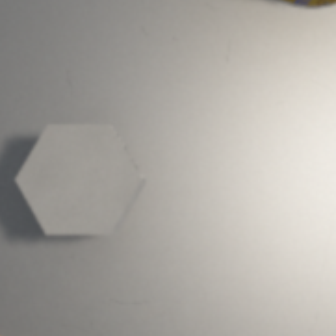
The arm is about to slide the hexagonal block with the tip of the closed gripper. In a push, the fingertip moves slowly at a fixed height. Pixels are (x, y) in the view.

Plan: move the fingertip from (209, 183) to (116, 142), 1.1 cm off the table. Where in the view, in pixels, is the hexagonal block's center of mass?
(85, 181)

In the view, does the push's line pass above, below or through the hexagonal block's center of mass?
Above it

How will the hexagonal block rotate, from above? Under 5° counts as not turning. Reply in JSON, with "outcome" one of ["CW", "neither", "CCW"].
{"outcome": "CCW"}
